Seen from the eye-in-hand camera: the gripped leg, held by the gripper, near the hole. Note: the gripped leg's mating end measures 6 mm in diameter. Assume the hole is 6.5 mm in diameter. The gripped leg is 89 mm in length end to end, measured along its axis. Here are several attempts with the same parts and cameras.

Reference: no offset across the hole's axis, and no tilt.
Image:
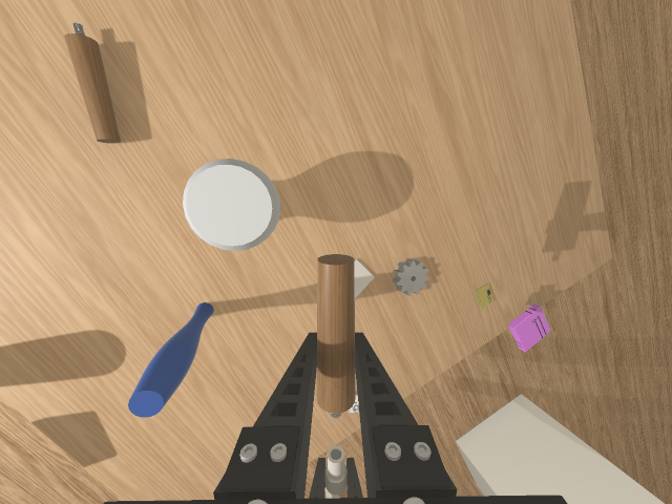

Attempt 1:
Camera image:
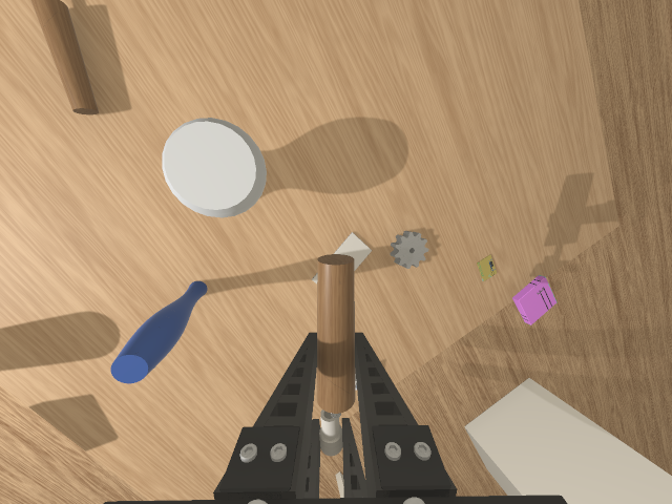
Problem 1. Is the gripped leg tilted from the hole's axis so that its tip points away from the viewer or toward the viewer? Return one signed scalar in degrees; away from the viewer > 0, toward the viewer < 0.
-1

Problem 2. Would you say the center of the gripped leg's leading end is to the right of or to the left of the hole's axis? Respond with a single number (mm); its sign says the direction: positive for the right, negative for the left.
3.4

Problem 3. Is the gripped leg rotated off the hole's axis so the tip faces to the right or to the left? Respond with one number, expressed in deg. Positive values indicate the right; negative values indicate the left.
-3

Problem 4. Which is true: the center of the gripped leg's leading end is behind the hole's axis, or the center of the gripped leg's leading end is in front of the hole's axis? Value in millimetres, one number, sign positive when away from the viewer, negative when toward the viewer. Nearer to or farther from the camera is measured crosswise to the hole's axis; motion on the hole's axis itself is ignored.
-0.9

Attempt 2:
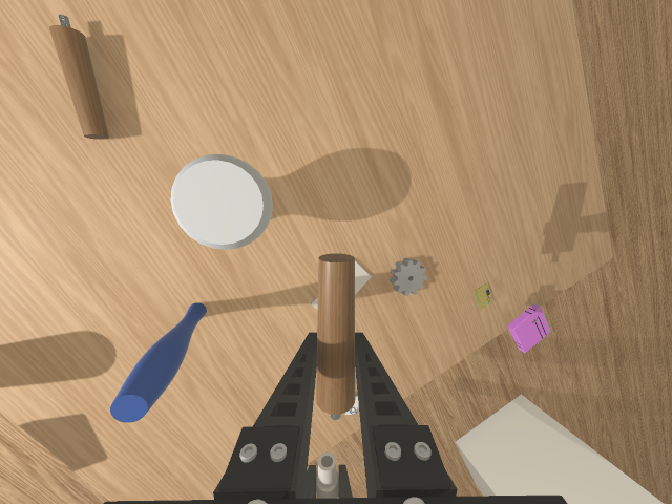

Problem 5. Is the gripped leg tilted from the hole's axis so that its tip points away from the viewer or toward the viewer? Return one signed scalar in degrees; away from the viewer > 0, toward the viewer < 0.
-2

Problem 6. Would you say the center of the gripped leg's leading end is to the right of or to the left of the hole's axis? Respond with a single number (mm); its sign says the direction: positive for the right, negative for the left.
4.9

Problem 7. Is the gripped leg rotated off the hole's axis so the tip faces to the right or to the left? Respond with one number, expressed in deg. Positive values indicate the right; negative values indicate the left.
0

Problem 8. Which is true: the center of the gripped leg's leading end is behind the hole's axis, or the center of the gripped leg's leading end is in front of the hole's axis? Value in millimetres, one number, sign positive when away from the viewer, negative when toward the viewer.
4.2

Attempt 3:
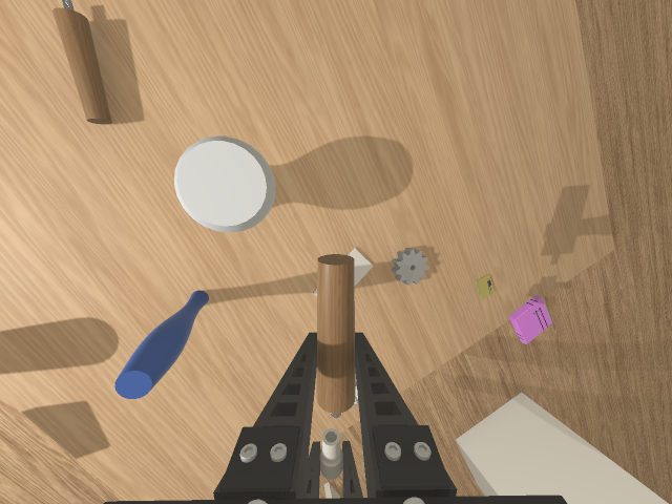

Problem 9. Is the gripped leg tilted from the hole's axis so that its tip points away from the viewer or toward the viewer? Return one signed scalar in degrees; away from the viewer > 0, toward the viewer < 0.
0

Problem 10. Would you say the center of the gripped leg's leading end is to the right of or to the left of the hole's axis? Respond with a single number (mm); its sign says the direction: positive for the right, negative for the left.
2.7

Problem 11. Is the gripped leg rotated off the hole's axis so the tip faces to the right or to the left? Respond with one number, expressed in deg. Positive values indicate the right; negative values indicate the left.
0

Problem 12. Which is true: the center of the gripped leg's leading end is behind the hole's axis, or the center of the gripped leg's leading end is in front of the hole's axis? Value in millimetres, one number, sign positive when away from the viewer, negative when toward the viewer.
1.7

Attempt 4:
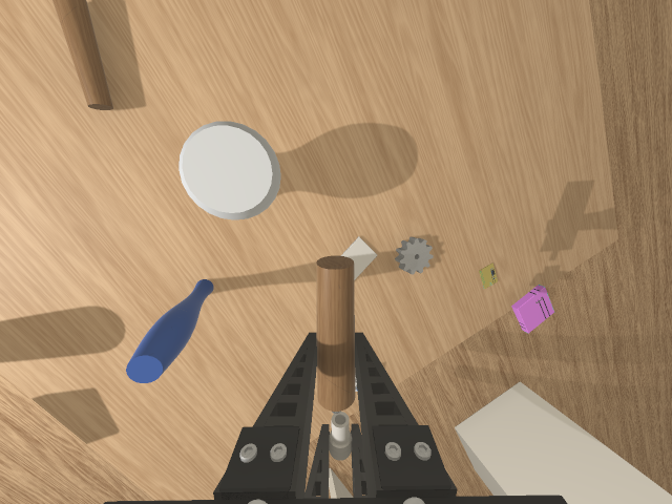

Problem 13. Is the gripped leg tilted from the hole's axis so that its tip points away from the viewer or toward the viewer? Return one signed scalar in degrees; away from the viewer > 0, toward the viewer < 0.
2

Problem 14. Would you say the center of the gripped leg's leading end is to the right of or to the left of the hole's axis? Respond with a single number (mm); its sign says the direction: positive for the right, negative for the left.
-2.3

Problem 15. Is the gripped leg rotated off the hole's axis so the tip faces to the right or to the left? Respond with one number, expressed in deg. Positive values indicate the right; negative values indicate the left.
0

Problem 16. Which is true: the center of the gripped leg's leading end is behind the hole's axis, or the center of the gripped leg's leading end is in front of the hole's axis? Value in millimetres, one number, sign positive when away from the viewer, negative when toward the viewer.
0.2

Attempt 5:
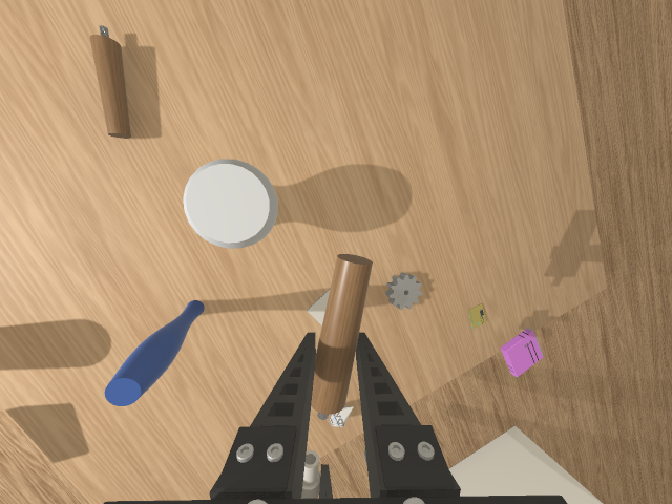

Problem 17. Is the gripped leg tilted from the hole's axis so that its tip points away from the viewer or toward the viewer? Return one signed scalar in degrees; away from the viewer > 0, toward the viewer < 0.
1

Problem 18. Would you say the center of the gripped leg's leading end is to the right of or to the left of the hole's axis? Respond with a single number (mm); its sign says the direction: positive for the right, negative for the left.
5.4

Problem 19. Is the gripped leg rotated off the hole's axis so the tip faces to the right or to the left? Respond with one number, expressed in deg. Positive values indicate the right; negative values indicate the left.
-6

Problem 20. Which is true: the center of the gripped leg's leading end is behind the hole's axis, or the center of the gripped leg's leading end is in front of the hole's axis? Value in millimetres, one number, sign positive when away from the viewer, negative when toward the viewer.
-0.4

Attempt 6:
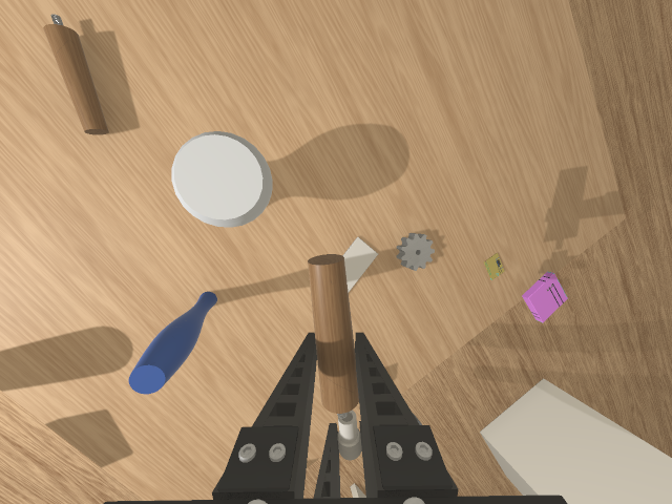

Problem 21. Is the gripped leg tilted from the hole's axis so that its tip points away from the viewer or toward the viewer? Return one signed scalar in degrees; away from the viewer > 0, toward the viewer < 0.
0

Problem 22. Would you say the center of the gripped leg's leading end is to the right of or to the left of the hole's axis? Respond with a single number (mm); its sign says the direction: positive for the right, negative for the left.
-2.4

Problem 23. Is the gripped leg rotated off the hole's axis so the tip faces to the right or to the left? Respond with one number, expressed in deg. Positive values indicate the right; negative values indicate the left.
0

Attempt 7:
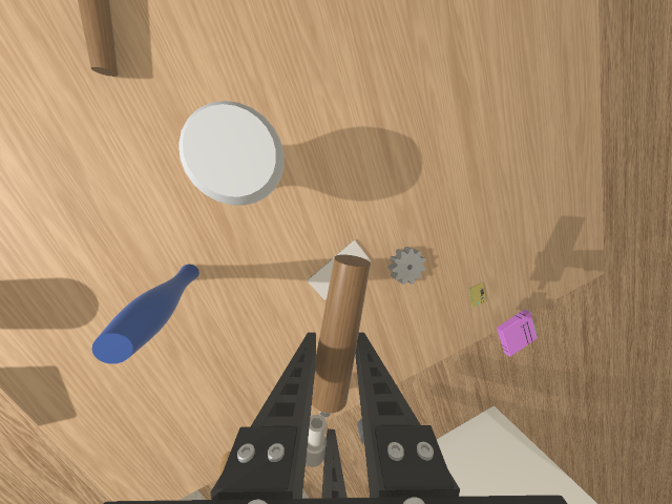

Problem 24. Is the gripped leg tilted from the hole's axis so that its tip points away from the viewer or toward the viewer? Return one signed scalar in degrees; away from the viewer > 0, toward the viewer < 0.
0

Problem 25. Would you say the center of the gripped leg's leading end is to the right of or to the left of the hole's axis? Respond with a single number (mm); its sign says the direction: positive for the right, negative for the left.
3.7

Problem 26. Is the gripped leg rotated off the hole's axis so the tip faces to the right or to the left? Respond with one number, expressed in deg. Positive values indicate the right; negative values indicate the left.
-2

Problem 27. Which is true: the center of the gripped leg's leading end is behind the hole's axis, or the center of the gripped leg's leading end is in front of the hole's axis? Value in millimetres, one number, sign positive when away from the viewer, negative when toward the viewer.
4.2
